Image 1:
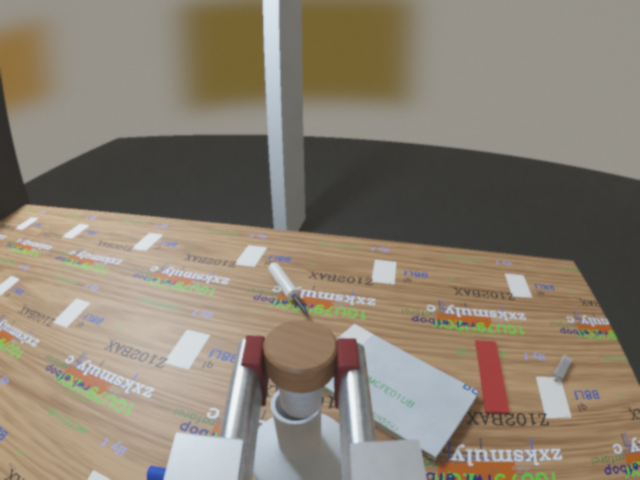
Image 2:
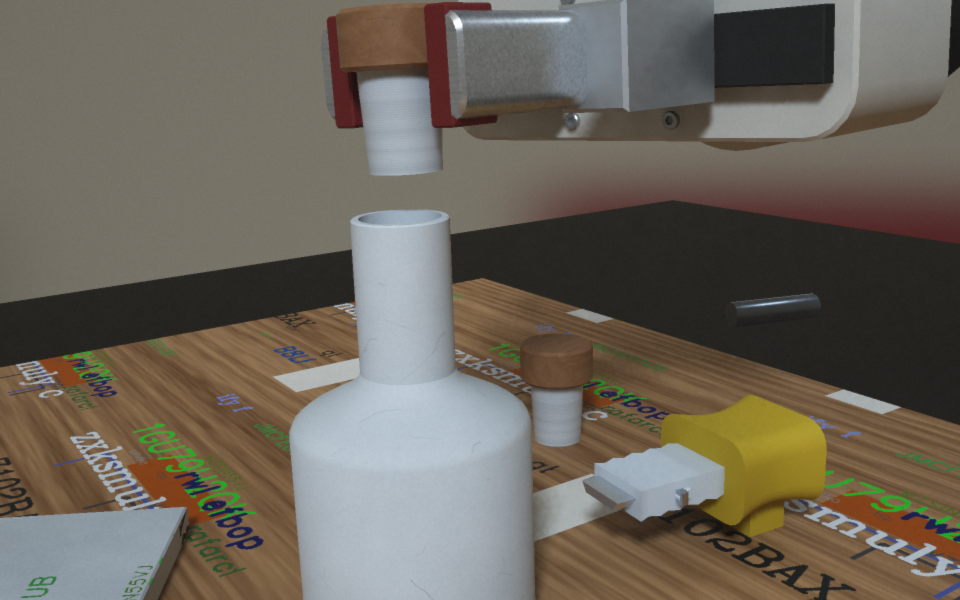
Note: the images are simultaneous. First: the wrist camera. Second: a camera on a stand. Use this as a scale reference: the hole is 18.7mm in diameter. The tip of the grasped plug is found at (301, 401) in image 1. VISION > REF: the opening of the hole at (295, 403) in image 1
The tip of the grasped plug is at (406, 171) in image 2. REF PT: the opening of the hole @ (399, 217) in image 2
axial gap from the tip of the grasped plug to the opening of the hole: 9 mm
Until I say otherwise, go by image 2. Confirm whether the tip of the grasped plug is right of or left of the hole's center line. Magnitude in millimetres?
2 mm right
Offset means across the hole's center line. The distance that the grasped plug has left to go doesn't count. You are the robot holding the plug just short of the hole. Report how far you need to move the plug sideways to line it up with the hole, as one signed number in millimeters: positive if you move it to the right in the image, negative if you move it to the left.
-2 mm
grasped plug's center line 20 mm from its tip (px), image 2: (399, 81)
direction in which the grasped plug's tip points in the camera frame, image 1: [-0.03, 0.87, 0.50]
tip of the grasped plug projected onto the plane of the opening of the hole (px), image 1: (302, 413)
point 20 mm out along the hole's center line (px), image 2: (395, 126)
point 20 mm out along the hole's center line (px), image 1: (293, 376)
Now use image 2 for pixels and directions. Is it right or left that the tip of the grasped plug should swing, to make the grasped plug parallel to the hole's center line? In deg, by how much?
1° left
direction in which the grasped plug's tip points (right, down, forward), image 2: [0.06, 0.97, 0.22]
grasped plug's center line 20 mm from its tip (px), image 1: (300, 371)
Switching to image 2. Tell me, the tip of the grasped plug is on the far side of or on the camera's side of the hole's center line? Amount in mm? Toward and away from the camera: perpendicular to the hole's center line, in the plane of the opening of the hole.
6 mm to the far side
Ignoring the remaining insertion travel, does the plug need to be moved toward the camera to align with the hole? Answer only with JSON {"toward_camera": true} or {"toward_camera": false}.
{"toward_camera": true}
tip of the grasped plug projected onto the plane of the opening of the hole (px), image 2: (408, 212)
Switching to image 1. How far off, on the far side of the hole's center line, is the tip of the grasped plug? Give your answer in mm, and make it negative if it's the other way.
-5
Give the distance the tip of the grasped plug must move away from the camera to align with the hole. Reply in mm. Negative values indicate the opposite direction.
5
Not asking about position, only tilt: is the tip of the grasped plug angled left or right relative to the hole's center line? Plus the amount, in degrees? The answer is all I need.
2° left
